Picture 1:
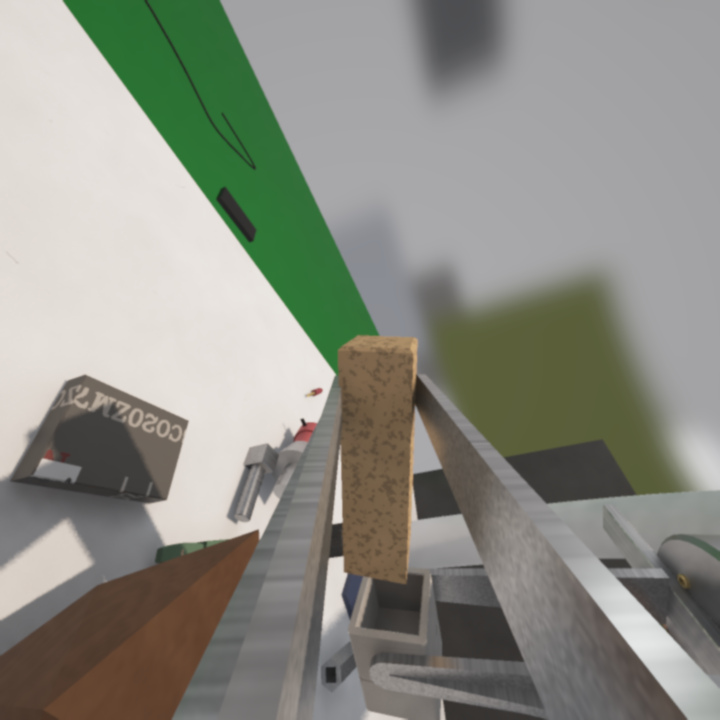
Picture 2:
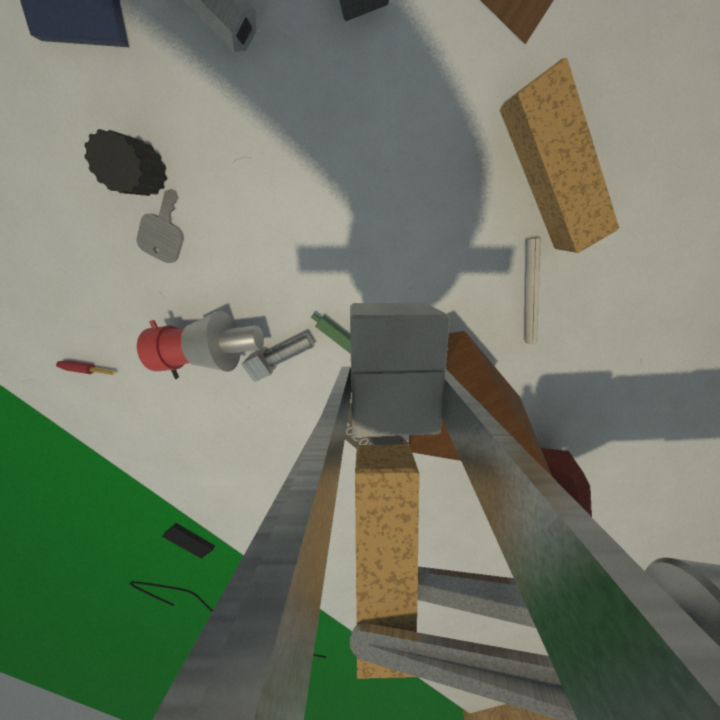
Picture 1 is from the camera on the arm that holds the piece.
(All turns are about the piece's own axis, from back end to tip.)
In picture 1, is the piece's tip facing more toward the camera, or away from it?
away
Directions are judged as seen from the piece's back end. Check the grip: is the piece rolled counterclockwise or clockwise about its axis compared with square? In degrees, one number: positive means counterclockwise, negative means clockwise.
-14
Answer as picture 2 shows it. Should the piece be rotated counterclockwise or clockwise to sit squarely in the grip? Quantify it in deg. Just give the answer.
clockwise, 14 deg
